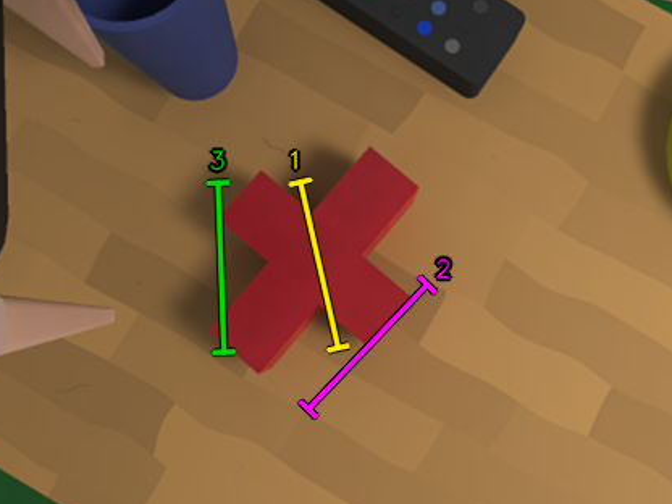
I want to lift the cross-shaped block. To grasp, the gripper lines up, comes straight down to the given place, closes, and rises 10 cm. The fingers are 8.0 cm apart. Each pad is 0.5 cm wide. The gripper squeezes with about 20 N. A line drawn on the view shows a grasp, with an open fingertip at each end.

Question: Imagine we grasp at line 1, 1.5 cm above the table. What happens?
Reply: It's held firmly, and lifts cleanly.
